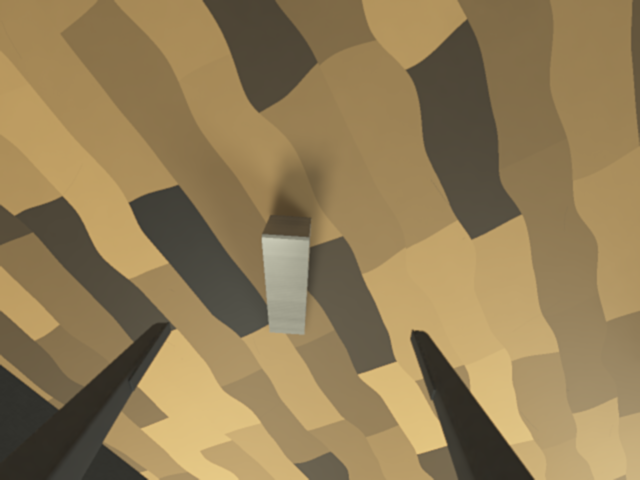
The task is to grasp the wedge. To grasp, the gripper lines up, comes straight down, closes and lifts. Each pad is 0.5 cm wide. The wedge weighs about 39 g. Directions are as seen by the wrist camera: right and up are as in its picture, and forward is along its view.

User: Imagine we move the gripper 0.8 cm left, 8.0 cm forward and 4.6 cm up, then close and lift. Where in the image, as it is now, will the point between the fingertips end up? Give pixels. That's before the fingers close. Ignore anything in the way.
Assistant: (290, 220)

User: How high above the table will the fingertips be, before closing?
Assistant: 0.7 cm

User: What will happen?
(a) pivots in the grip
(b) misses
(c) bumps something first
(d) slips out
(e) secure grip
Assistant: e
